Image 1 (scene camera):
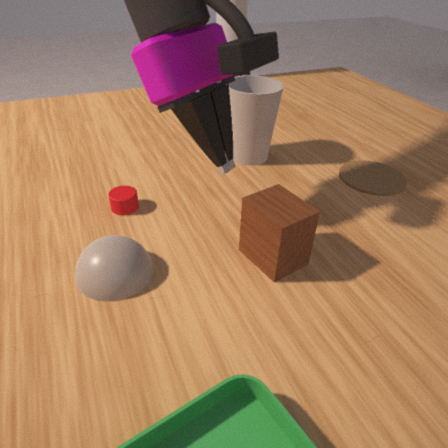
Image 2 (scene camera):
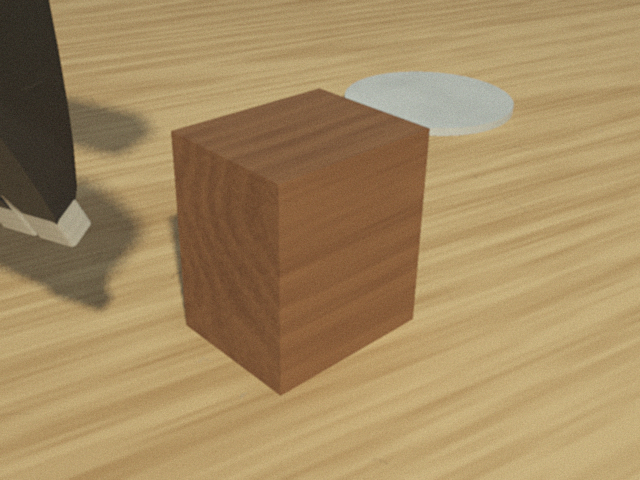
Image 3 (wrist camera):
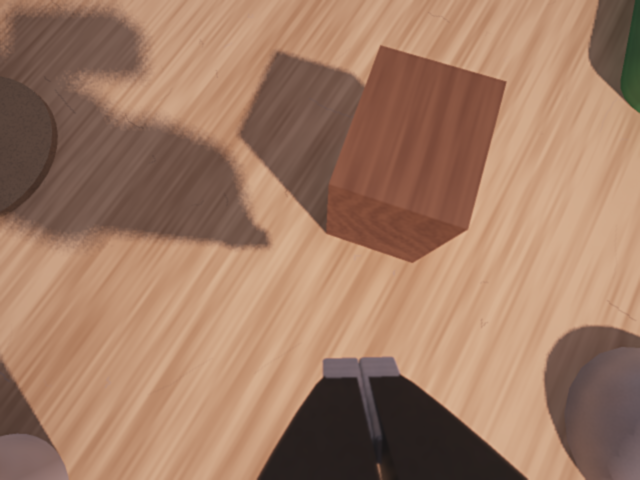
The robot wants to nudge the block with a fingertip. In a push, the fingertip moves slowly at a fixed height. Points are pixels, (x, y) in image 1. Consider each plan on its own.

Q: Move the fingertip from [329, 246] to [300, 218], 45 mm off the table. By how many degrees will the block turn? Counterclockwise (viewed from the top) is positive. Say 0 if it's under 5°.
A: 31

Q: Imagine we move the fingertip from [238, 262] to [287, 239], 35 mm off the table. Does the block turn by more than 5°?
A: Yes.
